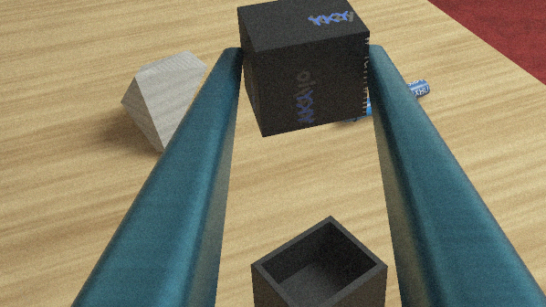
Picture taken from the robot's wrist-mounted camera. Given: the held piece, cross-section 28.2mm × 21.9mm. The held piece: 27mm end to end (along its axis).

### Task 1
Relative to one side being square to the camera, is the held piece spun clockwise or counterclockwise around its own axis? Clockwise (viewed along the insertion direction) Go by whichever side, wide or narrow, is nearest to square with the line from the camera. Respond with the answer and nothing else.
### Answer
counterclockwise
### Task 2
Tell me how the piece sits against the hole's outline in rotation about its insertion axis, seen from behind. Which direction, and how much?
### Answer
Clockwise, 22 degrees
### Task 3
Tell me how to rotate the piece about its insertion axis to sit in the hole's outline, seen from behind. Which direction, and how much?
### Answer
Counterclockwise, 22 degrees
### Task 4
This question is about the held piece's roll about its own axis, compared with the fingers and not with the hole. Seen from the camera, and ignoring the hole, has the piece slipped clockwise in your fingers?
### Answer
No
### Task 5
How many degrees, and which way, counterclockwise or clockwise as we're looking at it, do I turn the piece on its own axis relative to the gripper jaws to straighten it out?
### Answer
16 degrees clockwise
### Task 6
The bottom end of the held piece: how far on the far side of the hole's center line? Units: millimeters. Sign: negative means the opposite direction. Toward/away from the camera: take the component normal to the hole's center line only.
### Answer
-2.0
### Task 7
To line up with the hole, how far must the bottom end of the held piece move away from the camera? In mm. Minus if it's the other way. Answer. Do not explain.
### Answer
2.0
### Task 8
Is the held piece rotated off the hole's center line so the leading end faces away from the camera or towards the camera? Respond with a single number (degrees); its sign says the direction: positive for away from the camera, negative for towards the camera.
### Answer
4
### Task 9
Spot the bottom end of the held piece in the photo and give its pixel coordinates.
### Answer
(303, 101)
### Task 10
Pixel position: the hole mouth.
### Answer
(318, 264)
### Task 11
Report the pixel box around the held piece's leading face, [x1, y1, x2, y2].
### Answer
[245, 69, 366, 138]
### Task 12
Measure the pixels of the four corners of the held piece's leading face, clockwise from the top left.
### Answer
(245, 88), (339, 69), (366, 115), (262, 138)
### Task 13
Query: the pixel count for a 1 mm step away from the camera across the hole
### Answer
2.5
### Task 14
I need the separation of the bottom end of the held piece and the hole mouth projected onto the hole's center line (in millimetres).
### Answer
67.6
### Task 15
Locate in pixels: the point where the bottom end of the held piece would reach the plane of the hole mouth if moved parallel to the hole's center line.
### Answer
(306, 269)
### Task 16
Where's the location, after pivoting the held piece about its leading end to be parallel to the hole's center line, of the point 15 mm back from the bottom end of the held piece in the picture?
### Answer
(302, 54)
